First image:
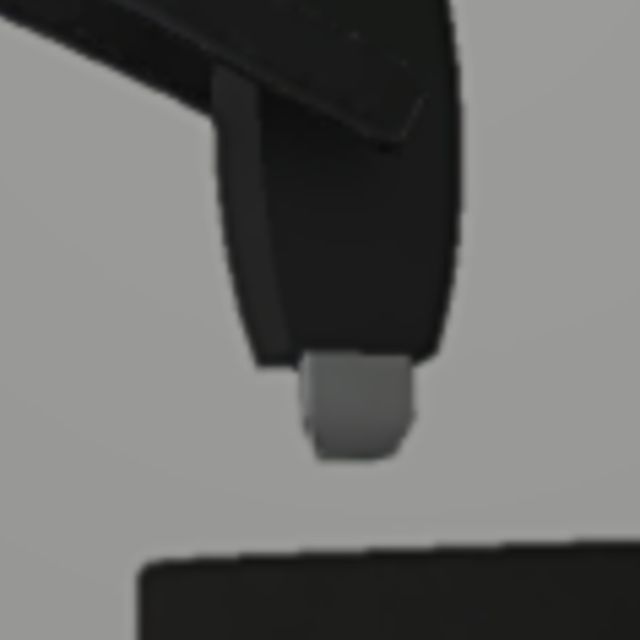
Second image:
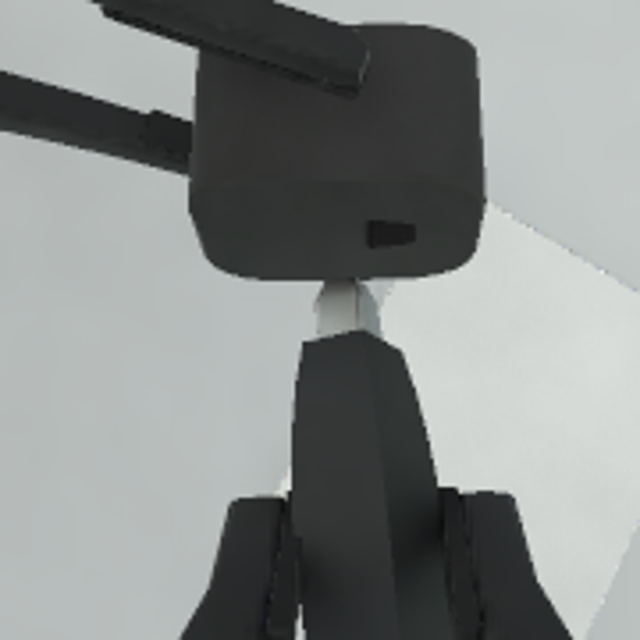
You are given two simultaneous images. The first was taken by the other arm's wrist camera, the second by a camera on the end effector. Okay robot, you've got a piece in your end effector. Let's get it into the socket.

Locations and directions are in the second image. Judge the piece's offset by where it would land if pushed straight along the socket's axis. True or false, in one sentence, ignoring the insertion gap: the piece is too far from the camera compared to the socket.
False, it is not too far from the camera.

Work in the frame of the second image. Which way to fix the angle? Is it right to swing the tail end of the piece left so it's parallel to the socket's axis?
yes

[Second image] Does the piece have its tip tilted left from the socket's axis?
yes

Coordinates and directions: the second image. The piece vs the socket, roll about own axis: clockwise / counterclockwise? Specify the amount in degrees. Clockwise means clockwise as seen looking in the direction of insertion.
counterclockwise, 22 degrees

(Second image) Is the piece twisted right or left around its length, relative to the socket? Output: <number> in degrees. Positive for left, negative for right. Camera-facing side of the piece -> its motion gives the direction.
22

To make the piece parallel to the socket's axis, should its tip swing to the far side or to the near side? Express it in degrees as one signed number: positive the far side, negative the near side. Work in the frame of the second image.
0

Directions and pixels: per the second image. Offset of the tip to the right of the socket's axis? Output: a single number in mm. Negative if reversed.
-4.3

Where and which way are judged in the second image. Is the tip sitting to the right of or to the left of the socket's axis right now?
left
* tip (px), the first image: (351, 458)
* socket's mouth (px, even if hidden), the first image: (394, 558)
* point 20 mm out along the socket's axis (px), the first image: (382, 243)
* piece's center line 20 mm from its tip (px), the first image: (338, 152)
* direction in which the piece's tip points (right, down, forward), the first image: [0.05, 0.89, -0.44]
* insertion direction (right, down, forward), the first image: [0.04, 0.93, -0.35]
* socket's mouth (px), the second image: (390, 234)
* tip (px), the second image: (347, 284)
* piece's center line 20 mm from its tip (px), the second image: (369, 503)
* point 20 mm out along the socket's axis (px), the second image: (394, 441)
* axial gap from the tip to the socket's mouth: 5.9 mm
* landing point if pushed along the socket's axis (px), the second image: (347, 226)
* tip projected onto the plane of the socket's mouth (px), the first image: (354, 557)
